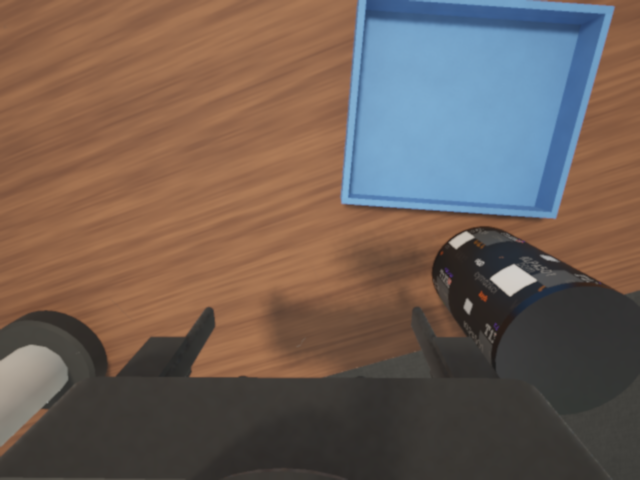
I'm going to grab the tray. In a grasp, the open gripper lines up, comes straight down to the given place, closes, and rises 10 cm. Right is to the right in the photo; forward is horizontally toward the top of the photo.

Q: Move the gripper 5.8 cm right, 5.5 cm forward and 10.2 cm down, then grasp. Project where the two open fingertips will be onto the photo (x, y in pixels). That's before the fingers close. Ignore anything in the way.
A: [333, 179] and [465, 177]

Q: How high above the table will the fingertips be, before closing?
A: 0.8 cm

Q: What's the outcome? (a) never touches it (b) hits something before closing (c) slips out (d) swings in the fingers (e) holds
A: e

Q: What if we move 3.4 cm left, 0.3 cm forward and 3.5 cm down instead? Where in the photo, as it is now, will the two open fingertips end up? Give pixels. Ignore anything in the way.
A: [176, 280] and [338, 280]

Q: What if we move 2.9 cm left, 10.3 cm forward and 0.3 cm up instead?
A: [116, 87] and [357, 83]

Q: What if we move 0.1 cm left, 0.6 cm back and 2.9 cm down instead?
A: [231, 300] and [397, 299]

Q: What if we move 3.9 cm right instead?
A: [295, 317] and [492, 317]

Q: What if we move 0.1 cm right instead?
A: [217, 316] and [412, 316]

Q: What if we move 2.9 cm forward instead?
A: [209, 261] and [416, 260]

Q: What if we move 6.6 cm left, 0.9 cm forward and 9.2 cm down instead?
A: [165, 241] and [292, 240]

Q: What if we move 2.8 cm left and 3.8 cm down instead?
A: [189, 283] and [348, 283]
